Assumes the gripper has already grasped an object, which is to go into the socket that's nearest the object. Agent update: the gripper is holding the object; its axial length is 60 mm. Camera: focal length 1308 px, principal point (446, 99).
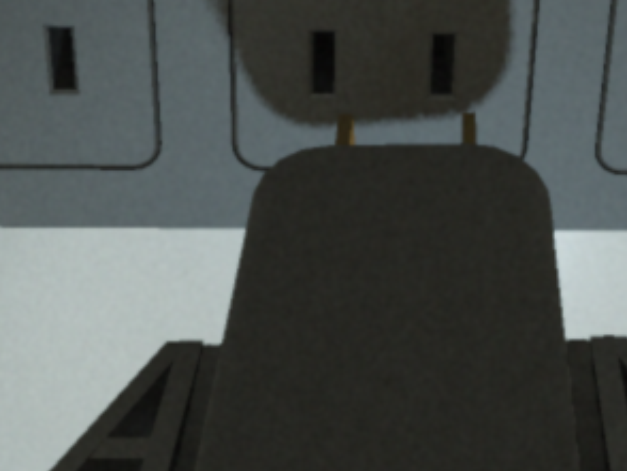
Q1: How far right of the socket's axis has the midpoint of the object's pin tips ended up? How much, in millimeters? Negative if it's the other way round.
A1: 2.1
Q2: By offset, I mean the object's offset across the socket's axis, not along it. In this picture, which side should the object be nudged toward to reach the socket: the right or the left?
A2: It should be nudged toward the left.
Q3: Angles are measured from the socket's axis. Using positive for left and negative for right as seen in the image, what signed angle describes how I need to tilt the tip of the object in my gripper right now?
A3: 4°
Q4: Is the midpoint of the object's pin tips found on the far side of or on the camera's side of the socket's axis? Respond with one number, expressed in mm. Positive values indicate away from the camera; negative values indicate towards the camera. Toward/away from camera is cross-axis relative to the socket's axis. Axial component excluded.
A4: 6.1
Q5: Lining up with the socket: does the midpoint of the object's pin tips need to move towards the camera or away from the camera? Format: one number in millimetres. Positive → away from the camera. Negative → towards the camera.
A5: -6.1
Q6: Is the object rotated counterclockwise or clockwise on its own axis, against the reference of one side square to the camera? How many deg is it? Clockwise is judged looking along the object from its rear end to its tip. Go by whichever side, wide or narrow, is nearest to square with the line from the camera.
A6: 4° counterclockwise
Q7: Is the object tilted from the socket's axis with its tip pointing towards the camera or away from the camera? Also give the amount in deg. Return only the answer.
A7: 7° towards
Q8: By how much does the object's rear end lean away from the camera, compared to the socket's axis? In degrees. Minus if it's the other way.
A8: 7
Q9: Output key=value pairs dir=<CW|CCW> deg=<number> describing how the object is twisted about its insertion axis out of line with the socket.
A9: dir=CCW deg=4
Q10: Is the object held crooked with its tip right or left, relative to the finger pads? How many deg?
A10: 0°
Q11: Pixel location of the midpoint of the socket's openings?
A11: (383, 65)
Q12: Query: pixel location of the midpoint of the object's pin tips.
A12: (408, 136)
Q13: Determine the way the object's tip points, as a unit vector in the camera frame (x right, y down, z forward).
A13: [0.00, -0.54, 0.84]
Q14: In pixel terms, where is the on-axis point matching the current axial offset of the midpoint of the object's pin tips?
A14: (384, 85)
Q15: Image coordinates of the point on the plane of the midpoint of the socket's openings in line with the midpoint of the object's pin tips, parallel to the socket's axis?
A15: (406, 115)
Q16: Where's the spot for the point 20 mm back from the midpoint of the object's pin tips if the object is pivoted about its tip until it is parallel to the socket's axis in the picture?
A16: (416, 237)
